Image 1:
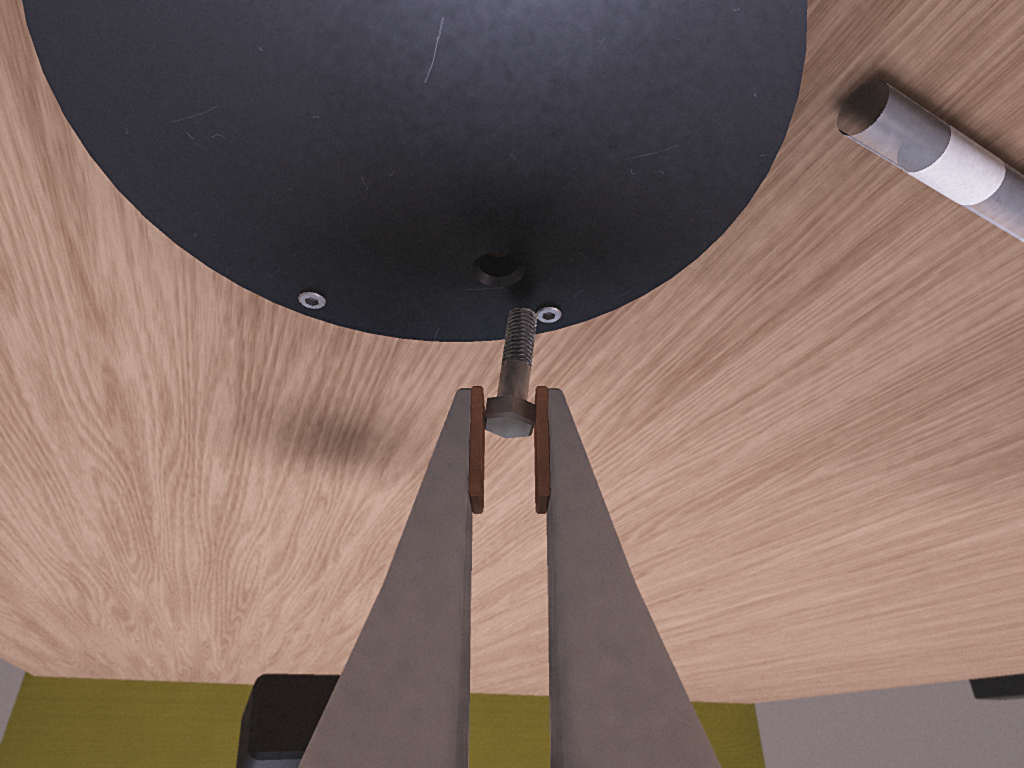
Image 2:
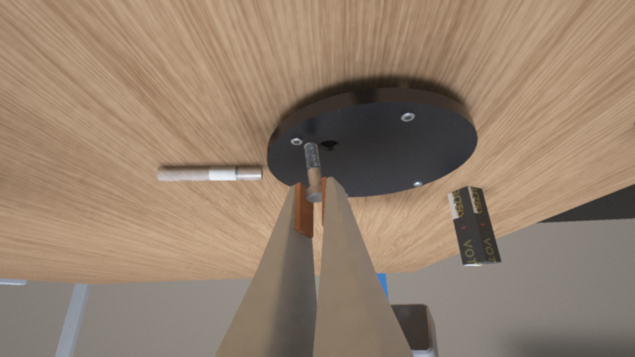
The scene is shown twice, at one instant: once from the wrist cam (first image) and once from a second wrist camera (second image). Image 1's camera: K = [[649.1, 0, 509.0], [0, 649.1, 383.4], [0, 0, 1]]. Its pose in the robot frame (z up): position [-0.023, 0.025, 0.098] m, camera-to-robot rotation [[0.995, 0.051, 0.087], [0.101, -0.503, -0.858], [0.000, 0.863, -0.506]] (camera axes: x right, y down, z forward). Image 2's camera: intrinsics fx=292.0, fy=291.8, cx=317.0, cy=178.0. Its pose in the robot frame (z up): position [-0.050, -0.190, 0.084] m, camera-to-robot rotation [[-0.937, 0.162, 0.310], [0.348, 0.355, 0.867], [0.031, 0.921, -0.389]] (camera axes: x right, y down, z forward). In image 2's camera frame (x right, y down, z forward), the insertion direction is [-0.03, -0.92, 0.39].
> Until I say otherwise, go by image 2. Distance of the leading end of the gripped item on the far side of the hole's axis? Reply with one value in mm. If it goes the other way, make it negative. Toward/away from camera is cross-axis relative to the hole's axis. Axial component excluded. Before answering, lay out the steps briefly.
Image 2: tip at (310, 145), hole at (329, 145)
Image 1: tip at (523, 315), hole at (498, 270)
Let g be the gap along the axis, d the offset away from image 2's camera, and s the offset to the right in image 2
s ≈ -8.6 mm
In image 2 it looks -0.5 mm out along the axis: 0.87 g + 0.49 d + 0.02 s = -0.5
In image 1 it looks 9.0 mm out along the axis: 0.76 g - 0.59 d - 0.26 s = 9.0
Solving: g = 3.5 mm, d = -6.9 mm
So: -6.9

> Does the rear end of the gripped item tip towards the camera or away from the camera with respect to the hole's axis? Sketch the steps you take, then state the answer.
If it were straight, the gripped item would be seen about 61° from end-on
It's seen about 58° from end-on
Its rear end leans 61 - 58 = 3° towards the camera, so its tip points away from the camera
So: towards

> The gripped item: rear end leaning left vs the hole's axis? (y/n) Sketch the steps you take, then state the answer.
Tip at (310, 145)
20 mm back along its center line: (316, 185)
If it were straight, that would be at (311, 187)
The difference has a component of 5.0 px right
At about 2.37 px/mm, that's 5.0 / 2.37 = 2.1 mm
Its rear end leans asin(2.1 / 20) = 6° that way, so its tip points left
So: no
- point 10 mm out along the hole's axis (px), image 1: (497, 311)
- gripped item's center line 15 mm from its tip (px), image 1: (514, 377)
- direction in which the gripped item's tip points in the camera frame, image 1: [0.12, -0.86, 0.50]
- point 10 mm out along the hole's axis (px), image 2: (330, 164)
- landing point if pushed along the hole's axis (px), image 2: (310, 138)
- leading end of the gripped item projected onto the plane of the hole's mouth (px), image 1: (522, 301)
